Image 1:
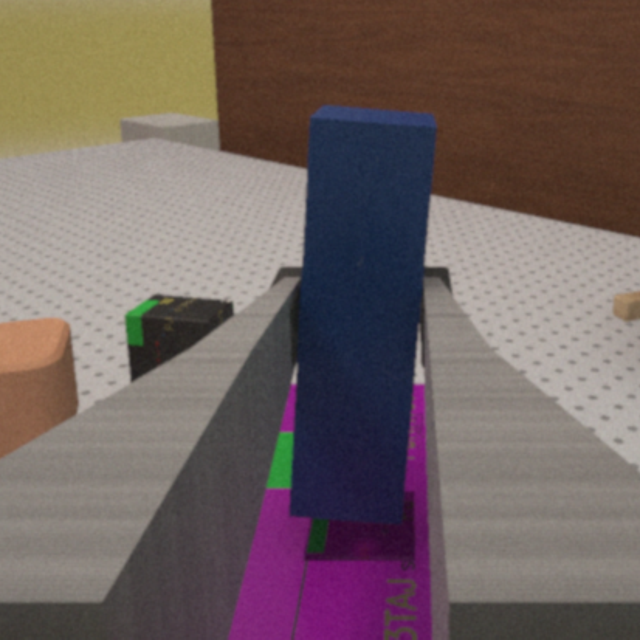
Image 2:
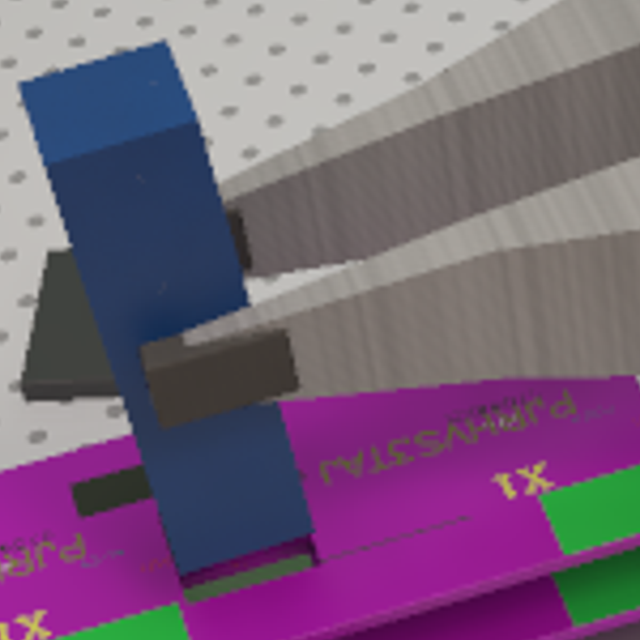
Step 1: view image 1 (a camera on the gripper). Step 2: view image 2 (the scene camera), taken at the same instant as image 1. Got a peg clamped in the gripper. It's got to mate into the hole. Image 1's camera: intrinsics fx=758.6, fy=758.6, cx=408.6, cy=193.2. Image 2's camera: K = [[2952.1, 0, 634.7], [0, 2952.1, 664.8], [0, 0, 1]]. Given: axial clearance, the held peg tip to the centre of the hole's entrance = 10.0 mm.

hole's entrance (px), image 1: (362, 523)
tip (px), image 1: (349, 487)
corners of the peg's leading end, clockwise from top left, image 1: (303, 454), (402, 461), (401, 524), (288, 516)
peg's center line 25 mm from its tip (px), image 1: (356, 389)
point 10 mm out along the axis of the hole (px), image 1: (361, 487)
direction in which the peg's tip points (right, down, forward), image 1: [-0.08, 0.97, 0.21]
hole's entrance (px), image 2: (238, 537)
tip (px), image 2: (232, 510)
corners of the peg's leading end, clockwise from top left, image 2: (151, 488), (283, 447), (315, 531), (179, 575)
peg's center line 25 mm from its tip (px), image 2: (199, 404)
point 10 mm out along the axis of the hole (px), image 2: (228, 499)
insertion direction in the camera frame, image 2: [0.08, 0.65, 0.76]
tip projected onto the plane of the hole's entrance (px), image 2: (242, 547)
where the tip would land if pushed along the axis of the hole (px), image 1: (350, 523)
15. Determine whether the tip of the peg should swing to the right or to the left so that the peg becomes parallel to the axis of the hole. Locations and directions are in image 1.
right
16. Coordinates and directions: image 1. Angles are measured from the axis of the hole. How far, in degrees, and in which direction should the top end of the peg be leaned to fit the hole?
5° to the left
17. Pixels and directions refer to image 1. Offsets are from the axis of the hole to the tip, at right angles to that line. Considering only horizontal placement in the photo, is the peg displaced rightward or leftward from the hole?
It's displaced leftward.
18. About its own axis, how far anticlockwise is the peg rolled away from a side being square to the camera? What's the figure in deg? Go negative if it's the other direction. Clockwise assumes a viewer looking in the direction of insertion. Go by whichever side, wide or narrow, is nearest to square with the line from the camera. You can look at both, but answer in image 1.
-2
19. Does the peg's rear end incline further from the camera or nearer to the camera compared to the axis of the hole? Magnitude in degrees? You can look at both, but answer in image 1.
1° further
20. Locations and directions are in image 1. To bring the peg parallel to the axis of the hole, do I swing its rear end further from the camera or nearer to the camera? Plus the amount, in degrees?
1° nearer
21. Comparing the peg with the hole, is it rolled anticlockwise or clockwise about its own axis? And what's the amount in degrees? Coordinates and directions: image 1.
0°
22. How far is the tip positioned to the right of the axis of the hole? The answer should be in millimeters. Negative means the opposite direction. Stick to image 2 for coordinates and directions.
0.2
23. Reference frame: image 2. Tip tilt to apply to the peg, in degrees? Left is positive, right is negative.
+2°
